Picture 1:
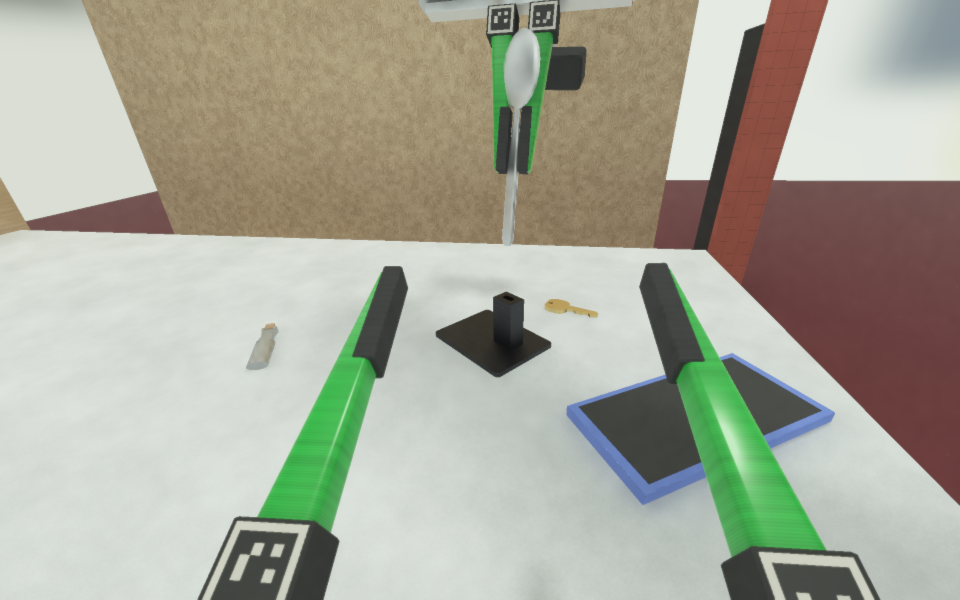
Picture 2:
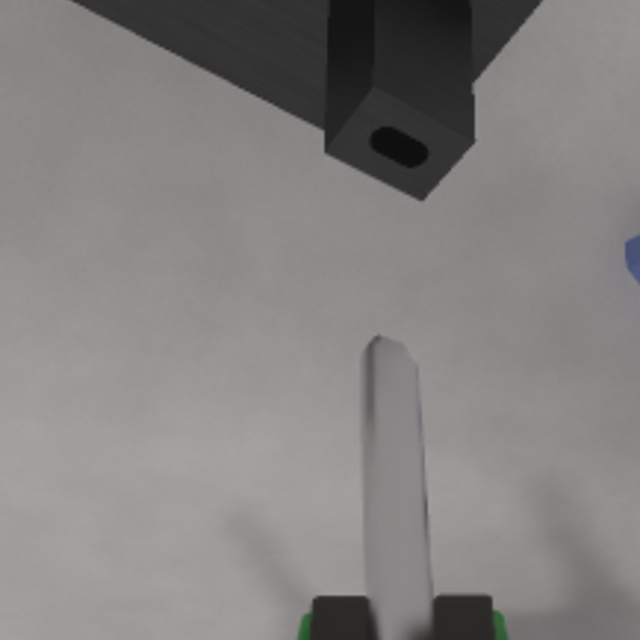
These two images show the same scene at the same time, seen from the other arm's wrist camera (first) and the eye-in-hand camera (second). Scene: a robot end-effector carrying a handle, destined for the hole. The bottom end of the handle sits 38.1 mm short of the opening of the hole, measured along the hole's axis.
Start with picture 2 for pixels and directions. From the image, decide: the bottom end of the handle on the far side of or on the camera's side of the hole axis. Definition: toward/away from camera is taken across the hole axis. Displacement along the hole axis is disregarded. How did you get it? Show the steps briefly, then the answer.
Picture 2: leading end at (387,345), hole at (399,147)
Picture 1: leading end at (507,245), hole at (508,298)
Let g be the gap along the axis, d the offset away from picture 2's camera, and s the offset to the right in picture 2
s ≈ -1.5 mm
In picture 2 it looks 24.0 mm out along the axis: 0.67 g + 0.74 d = 24.0
In picture 1 it looks 35.1 mm out along the axis: 0.89 g - 0.44 d - 0.08 s = 35.1
Solving: g = 38.2 mm, d = -2.2 mm
Final answer: Camera's side
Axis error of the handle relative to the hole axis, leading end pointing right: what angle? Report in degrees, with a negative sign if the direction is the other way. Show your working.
Leading end at (387,345)
30 mm back along its center line: (395,512)
If it were straight, that would be at (387,539)
The difference has a component of 8.3 px right
At about 8.15 px/mm, that's 8.3 / 8.15 = 1.0 mm
Its tail end leans asin(1.0 / 30) = 2° that way, so its leading end points left
Final answer: -2
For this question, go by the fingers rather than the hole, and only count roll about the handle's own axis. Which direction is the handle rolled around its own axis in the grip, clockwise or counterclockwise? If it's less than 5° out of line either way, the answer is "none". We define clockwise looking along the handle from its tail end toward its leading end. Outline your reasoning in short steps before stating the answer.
Across its leading end, its midline runs from (371,339) to (404,352)
Square in the fingers, that would run from (368,346) to (407,344)
So it's rolled about 29° clockwise
Final answer: Clockwise
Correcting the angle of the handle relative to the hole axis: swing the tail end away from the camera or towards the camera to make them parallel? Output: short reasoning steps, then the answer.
If it were straight, the handle would be seen about 51° from end-on
It's seen about 40° from end-on
Its tail end leans 51 - 40 = 11° towards the camera, so its leading end points away from the camera
Final answer: Away
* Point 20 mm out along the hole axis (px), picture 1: (508,271)
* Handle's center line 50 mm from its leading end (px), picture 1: (513,166)
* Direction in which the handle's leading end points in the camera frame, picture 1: [-0.05, 0.95, 0.30]
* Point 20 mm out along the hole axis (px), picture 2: (399,252)
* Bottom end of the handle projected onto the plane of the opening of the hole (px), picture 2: (388,136)
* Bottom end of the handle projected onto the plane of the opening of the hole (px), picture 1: (506,296)
